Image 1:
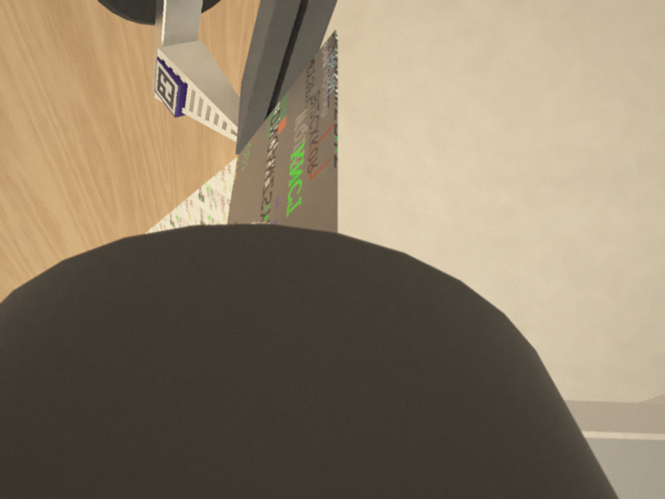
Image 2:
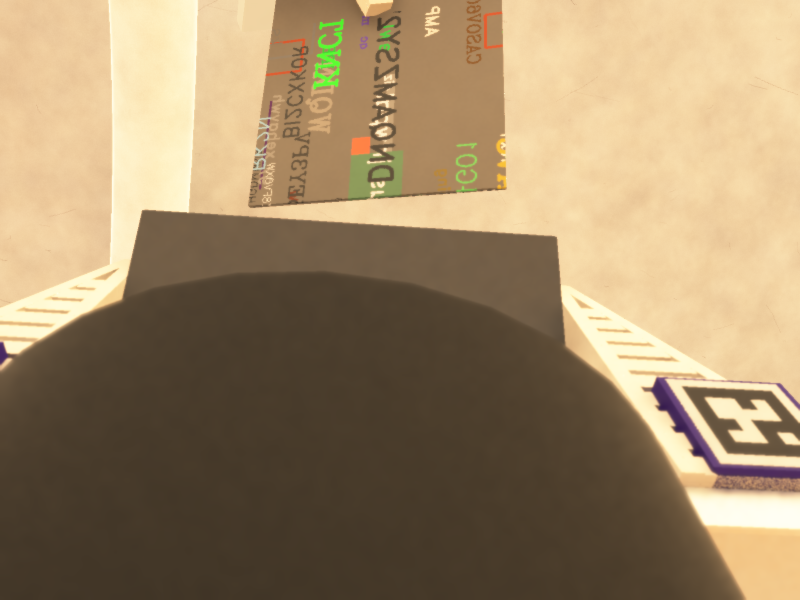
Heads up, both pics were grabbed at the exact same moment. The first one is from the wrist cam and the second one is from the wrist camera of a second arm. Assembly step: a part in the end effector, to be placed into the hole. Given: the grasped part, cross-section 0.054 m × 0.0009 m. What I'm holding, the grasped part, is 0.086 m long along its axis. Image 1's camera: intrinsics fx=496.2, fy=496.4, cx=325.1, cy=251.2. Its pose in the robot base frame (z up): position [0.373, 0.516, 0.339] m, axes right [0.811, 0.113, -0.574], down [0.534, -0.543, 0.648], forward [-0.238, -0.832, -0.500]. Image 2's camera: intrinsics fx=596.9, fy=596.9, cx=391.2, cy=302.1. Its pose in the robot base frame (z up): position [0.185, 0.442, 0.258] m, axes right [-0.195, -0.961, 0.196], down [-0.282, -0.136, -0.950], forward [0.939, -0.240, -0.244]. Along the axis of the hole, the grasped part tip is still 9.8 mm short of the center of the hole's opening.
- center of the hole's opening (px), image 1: (286, 61)
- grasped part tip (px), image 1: (281, 101)
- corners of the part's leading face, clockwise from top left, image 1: (331, 33), (334, 35), (241, 155), (239, 153)
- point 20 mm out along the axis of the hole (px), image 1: (286, 109)
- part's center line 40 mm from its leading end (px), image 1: (270, 212)
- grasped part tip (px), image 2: (371, 198)
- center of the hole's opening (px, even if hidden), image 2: (336, 239)
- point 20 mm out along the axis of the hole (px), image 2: (343, 154)
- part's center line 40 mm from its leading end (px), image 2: (380, 41)
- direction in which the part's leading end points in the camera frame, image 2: [-0.04, 0.94, -0.33]
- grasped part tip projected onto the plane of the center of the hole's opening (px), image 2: (368, 241)
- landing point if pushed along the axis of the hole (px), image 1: (281, 79)
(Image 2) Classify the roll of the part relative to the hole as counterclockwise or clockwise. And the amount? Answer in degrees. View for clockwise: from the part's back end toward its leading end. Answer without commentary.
clockwise, 16 degrees
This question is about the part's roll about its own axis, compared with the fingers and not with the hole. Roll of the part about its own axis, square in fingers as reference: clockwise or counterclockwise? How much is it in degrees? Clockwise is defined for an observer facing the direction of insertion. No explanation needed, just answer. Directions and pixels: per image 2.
clockwise, 30 degrees
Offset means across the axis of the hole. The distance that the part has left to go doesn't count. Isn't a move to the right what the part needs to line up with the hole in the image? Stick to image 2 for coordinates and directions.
No
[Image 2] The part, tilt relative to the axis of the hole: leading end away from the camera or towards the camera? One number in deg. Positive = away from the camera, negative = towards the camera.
3
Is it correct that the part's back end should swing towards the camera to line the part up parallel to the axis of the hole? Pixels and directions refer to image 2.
no
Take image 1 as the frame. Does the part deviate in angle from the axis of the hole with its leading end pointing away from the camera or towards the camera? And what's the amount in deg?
away, 1 degree
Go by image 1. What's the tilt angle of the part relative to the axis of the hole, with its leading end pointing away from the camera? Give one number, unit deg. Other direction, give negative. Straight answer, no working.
1
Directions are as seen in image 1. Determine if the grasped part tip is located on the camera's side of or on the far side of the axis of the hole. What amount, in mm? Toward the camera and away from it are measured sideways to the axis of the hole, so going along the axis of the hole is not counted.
far side, 6.1 mm
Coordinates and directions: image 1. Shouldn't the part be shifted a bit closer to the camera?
Yes
